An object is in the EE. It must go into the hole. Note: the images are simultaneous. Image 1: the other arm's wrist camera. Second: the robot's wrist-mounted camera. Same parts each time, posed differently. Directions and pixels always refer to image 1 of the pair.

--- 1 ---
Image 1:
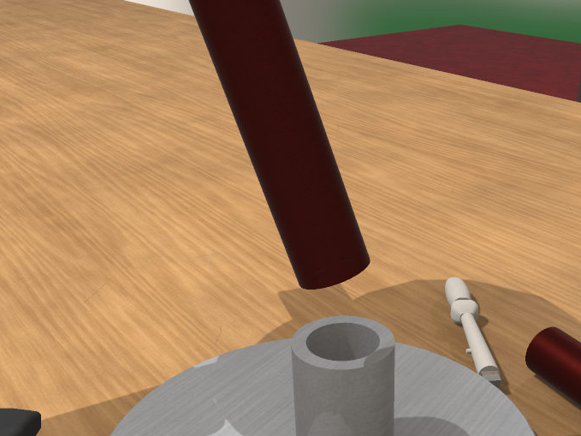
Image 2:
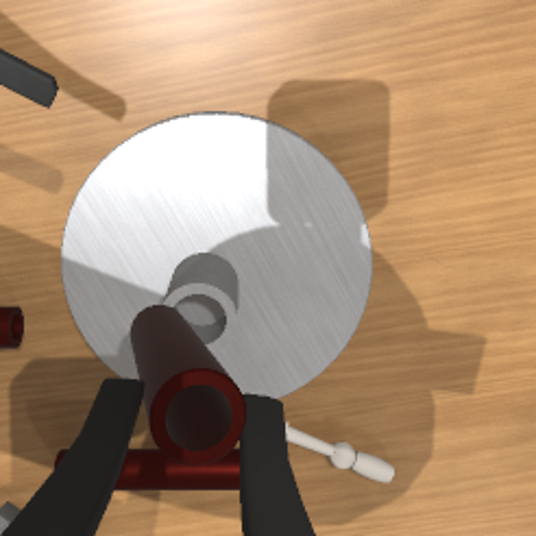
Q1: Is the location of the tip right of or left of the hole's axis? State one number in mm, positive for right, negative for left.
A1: -1.5
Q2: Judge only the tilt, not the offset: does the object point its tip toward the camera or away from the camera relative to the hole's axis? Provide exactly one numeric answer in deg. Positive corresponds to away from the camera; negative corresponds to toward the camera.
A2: -6
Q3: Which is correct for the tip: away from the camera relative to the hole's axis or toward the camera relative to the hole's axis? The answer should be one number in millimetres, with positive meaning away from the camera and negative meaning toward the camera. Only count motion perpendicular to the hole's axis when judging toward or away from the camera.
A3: -10.7
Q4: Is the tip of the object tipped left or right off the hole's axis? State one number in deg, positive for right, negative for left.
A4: 18
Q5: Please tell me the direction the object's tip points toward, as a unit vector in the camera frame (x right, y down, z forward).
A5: [0.31, 0.89, 0.33]

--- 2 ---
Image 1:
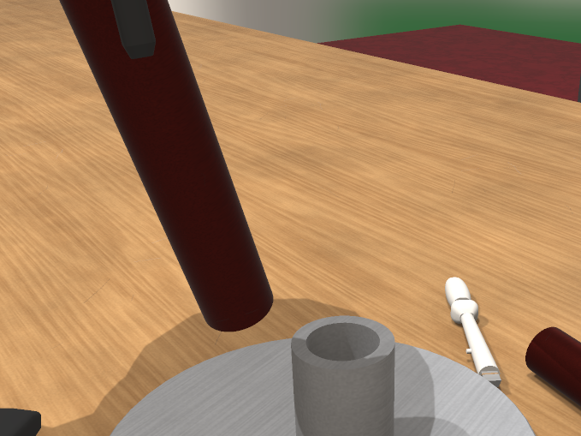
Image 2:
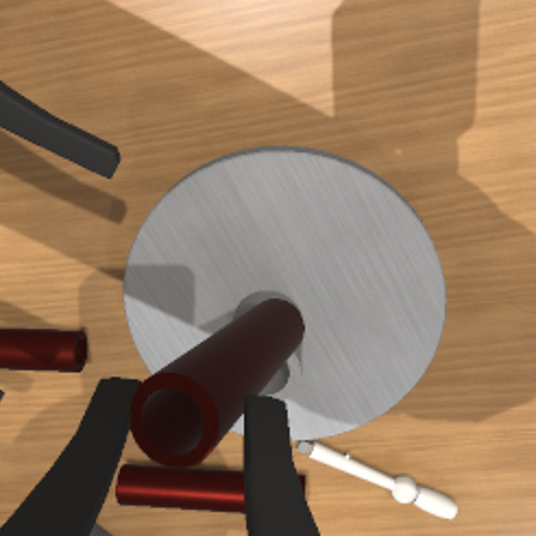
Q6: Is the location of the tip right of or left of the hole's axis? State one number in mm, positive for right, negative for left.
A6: -22.9
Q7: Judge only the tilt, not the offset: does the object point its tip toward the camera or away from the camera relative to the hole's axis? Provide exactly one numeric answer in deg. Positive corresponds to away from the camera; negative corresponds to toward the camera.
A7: 16
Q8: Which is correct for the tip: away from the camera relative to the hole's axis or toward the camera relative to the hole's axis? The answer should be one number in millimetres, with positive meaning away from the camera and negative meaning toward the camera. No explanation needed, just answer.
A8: -3.7
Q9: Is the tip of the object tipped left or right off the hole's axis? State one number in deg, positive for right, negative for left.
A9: 11
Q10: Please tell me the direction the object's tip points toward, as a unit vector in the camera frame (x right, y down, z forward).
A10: [0.17, 0.73, 0.66]

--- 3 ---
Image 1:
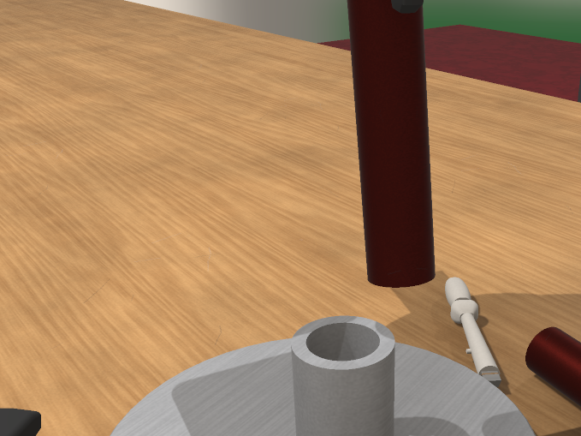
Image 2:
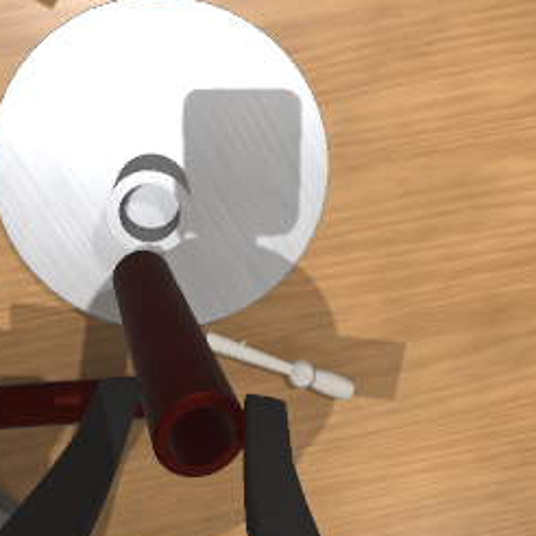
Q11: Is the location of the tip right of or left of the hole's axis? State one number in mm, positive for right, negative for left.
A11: 13.5
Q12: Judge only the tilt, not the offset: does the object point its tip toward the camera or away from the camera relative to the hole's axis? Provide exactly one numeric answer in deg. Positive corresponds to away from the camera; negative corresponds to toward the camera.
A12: -9
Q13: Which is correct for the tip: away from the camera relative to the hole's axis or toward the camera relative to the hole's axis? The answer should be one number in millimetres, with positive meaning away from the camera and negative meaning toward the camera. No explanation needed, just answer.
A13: 4.8
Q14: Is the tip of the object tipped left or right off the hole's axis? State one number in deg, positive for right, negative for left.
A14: 4
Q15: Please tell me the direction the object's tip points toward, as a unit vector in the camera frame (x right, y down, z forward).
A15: [0.07, 0.95, 0.29]
